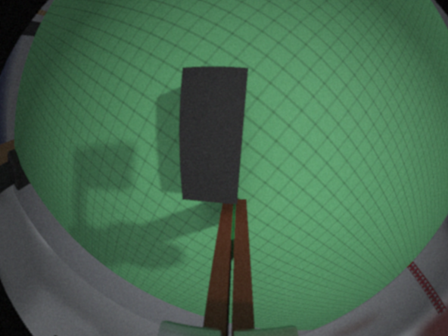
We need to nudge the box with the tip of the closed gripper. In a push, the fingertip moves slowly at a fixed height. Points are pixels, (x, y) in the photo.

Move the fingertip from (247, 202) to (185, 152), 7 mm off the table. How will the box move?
It slides, and turns clockwise by about 40° (seen from above).

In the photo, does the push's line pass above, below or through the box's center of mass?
Below it
